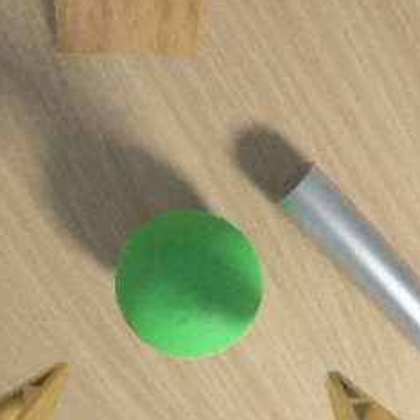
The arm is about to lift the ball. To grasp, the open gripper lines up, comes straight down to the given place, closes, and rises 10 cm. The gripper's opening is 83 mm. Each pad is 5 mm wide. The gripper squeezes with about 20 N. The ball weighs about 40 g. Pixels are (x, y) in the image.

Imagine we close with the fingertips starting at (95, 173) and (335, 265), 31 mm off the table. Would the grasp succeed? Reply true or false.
false
